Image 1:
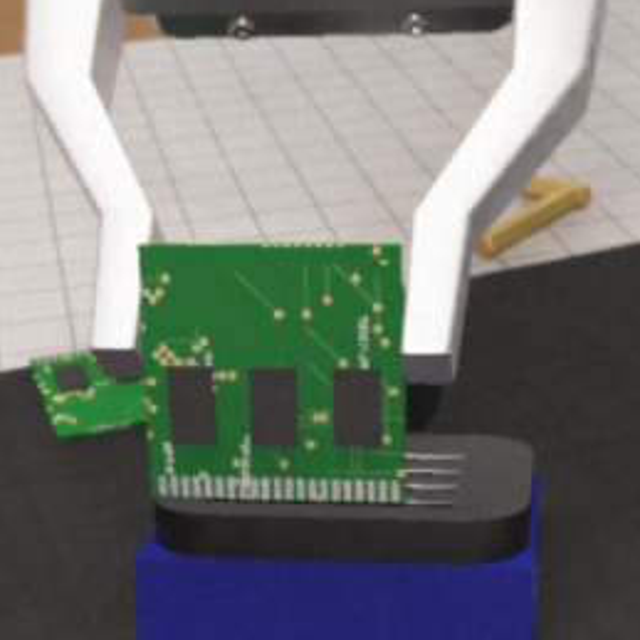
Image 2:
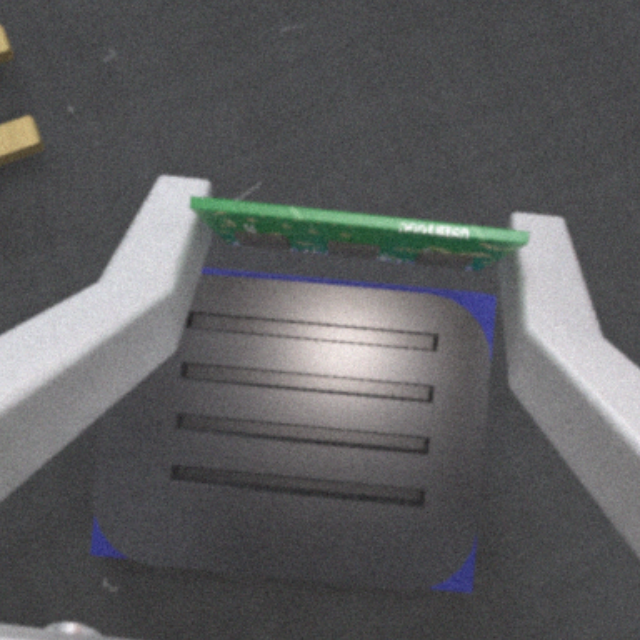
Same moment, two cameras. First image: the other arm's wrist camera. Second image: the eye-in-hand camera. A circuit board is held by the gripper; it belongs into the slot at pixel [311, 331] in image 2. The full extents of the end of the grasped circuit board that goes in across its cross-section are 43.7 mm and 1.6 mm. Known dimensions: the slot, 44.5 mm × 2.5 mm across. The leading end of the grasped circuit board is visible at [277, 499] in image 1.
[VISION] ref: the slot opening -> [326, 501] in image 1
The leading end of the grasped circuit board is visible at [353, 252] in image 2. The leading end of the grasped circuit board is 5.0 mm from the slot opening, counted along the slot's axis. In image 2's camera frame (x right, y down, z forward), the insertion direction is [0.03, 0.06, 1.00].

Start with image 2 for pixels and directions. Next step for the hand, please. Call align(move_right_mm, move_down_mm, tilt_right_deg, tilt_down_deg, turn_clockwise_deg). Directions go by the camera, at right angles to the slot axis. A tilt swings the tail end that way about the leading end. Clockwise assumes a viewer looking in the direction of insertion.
align(-7.5, 13.5, 0, 0, -1)
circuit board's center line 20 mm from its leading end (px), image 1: [273, 385]
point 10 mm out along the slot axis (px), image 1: [325, 447]
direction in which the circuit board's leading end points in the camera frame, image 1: [0.03, 0.95, 0.32]
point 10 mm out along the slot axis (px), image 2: [308, 330]
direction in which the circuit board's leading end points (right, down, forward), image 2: [0.02, 0.06, 1.00]
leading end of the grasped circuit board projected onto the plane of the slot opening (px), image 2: [353, 255]
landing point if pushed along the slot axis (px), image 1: [278, 527]
